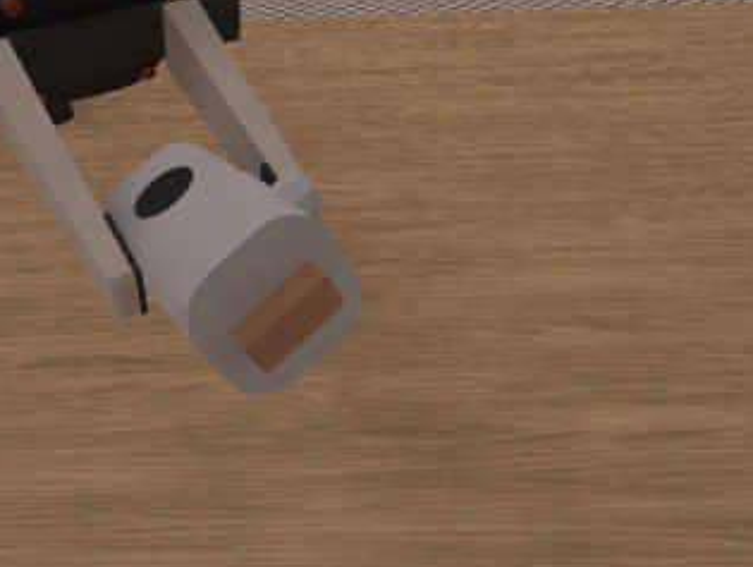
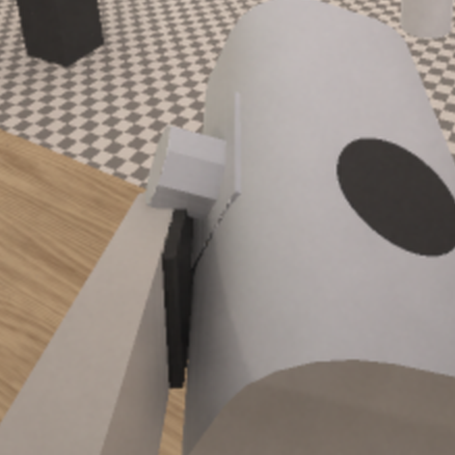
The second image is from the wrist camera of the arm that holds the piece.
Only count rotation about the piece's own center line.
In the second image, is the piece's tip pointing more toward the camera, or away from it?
away

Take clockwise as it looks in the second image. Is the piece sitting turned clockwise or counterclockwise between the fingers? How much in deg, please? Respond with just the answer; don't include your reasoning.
24° clockwise
